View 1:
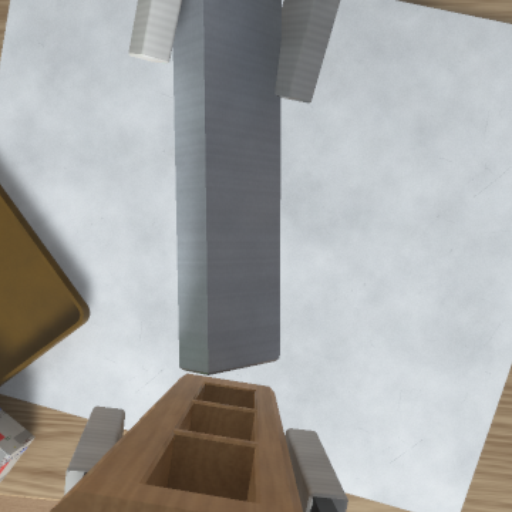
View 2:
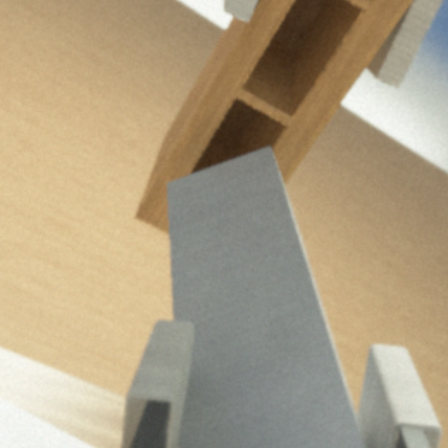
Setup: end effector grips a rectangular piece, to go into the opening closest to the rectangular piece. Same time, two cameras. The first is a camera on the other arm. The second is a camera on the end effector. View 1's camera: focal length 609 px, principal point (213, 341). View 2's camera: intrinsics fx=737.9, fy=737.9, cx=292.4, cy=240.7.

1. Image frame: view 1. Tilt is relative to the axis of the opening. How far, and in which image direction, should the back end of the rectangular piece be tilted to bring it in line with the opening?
9° to the right

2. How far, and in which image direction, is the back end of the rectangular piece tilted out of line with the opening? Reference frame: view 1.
9° to the left

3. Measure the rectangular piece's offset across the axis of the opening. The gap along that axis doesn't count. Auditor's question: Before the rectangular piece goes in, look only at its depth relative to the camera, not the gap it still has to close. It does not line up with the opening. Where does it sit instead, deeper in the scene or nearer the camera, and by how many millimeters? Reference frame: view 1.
Deeper in the scene, 3 mm

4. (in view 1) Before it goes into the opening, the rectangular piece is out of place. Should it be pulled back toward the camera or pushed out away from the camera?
Pulled back

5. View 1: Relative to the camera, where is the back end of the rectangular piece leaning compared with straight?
Toward the camera
